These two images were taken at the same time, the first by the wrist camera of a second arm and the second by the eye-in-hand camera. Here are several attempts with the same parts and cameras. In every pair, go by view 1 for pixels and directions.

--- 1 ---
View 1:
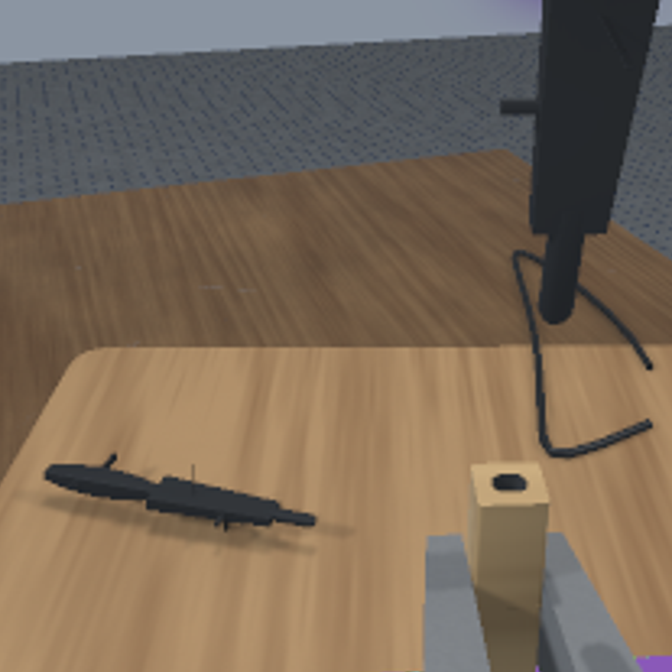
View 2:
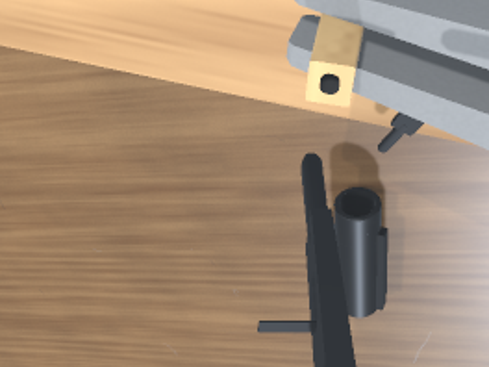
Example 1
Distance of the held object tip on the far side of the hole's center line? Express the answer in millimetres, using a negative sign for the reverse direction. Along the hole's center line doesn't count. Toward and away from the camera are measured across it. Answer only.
1.0

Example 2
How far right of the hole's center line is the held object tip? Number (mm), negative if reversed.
3.5
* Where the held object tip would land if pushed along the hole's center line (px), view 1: [541, 481]

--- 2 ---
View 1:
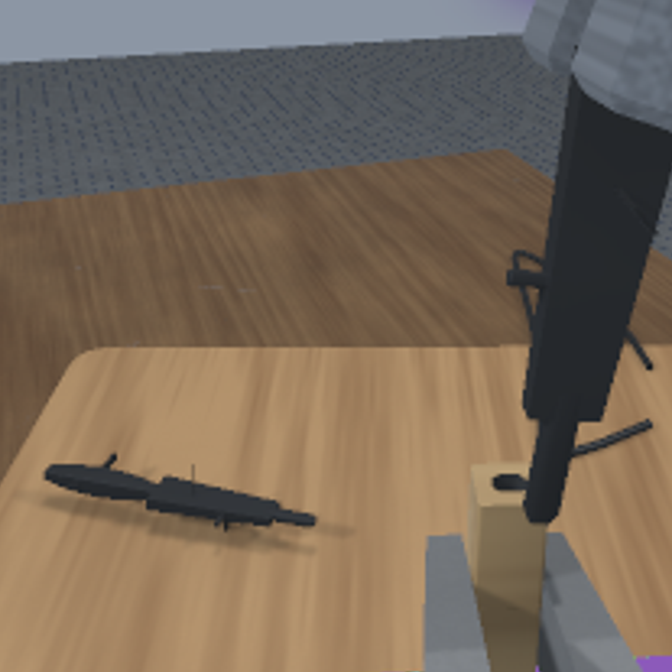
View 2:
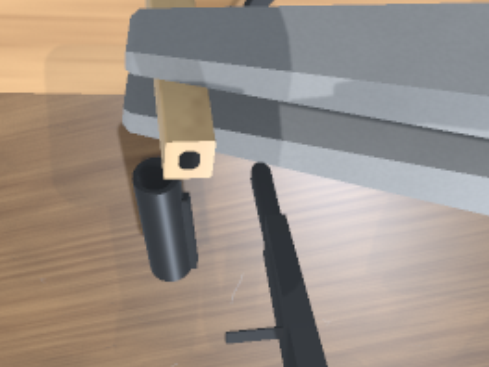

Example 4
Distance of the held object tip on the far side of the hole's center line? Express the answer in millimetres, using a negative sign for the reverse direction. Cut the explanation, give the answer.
-8.7

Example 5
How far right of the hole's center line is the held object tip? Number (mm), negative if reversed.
3.4

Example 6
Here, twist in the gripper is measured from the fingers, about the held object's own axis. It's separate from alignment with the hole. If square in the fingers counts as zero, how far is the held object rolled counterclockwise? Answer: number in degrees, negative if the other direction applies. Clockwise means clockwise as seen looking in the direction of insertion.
1
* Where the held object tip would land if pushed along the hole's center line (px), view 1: [536, 543]

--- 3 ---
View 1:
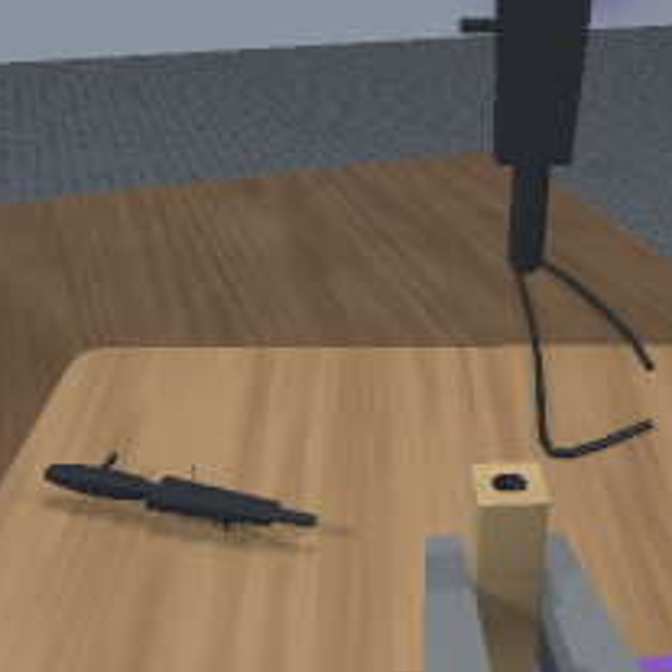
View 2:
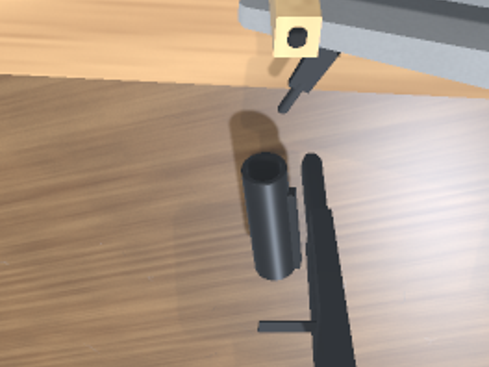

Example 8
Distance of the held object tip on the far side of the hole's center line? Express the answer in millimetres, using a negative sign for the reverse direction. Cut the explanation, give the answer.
0.0

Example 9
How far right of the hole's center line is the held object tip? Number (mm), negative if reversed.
0.0
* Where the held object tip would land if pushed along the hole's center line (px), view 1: [509, 483]

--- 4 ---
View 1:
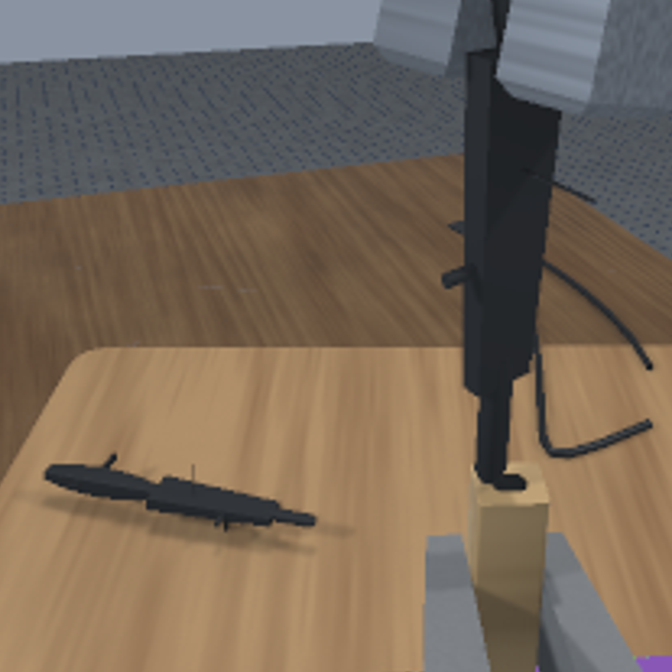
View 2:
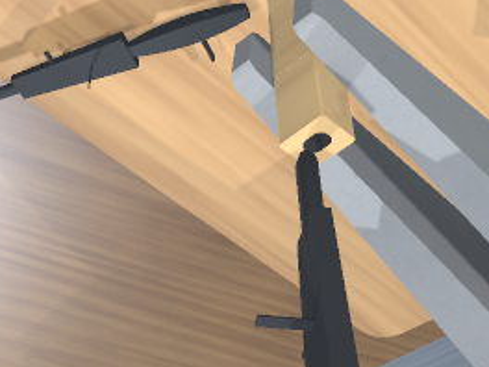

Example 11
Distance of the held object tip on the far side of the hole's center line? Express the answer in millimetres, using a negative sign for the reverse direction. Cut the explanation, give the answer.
-0.6

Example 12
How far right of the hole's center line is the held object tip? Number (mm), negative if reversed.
-2.2

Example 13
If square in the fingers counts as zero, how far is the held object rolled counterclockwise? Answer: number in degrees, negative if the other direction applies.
-9
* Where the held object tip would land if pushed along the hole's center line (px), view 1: [489, 484]

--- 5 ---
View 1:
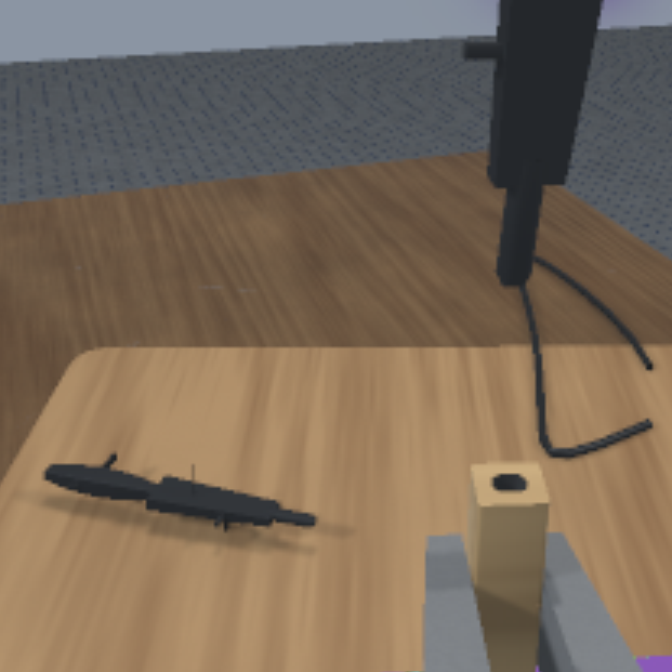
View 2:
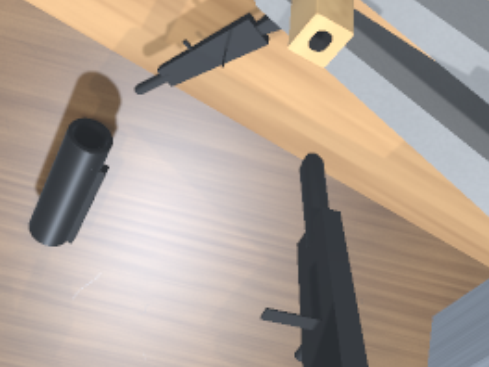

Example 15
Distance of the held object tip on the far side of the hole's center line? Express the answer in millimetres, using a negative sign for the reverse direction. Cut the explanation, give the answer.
-0.3

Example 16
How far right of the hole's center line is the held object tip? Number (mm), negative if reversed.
-1.2
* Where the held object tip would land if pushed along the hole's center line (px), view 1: [498, 483]
